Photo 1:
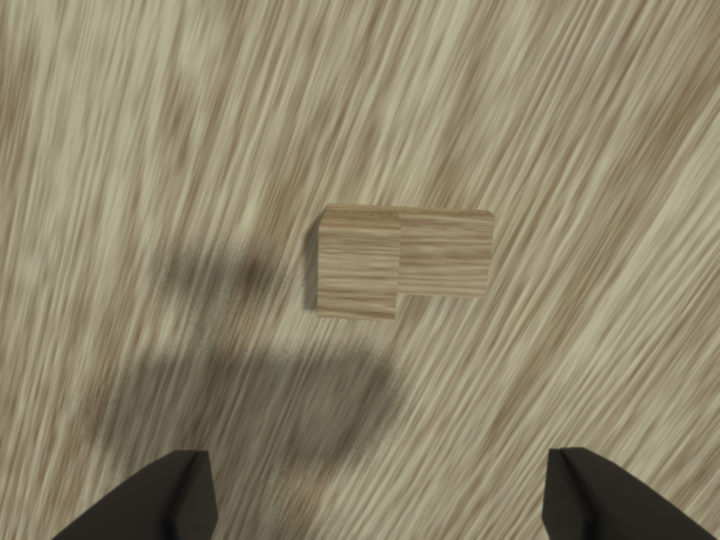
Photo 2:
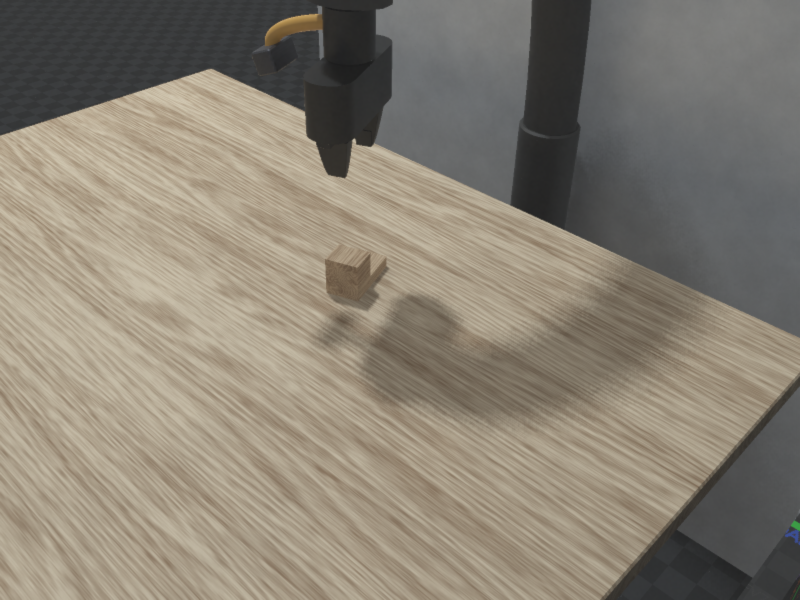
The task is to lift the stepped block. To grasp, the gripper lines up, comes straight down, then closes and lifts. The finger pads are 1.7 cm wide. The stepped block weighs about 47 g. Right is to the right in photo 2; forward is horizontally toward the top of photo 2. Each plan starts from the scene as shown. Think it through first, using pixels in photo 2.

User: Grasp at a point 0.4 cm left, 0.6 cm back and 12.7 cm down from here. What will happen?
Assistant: Open fingertips: [337, 283] and [359, 251]
Their height above the table: 3.0 cm
Way in: clear.
The fingers overlap it by 1.5 cm from their tips.
Width at the pads: 3.3 cm
Once gripped, the pads press on it about 5° from head-on.
Weight: about 47 g
Center of mass: [352, 270], 1.2 cm horizontally from the middle of where it's gripped
The pads can hold that.
Answer: It's held firmly, and lifts cleanly.

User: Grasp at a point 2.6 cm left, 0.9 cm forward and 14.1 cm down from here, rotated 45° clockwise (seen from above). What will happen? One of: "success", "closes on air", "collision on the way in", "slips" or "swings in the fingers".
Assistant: Open fingertips: [303, 276] and [357, 263]
Their height above the table: 1.6 cm
Way in: clear.
The fingers overlap it by 2.9 cm from their tips.
They meet a corner or a slope.
That's too steep for friction to hold.
Answer: slips

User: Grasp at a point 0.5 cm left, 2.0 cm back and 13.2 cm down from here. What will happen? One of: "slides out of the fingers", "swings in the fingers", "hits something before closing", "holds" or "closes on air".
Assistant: Open fingertips: [336, 295] and [359, 262]
Their height above the table: 2.5 cm
Way in: clear.
The fingers overlap it by 2.0 cm from their tips.
Width at the pads: 3.2 cm
Once gripped, the pads press on it head-on.
Weight: about 47 g
Center of mass: [352, 270], 1.2 cm horizontally from the middle of where it's gripped
The pads can hold that.
Answer: holds

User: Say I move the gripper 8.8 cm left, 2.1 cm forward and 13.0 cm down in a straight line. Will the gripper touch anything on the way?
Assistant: Path of the gripper's tip: [351, 159] to [275, 255]
Height above the table: 15.7 cm to 2.6 cm
Nothing is in the way.
Answer: No

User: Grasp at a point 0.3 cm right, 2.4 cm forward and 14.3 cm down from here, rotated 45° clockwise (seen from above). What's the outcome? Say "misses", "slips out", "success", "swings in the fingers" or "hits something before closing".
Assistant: Open fingertips: [330, 271] and [383, 258]
Their height above the table: 1.3 cm
Way in: a finger hits the stepped block at [332, 251].
Answer: hits something before closing

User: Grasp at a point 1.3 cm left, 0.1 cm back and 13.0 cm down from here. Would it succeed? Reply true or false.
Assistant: Open fingertips: [330, 282] and [352, 251]
Their height above the table: 2.7 cm
Way in: clear.
The fingers overlap it by 1.8 cm from their tips.
Width at the pads: 3.3 cm
Once gripped, the pads press on it head-on.
Weight: about 47 g
Center of mass: [352, 270], 1.4 cm horizontally from the middle of where it's gripped
The pads can hold that.
Answer: true
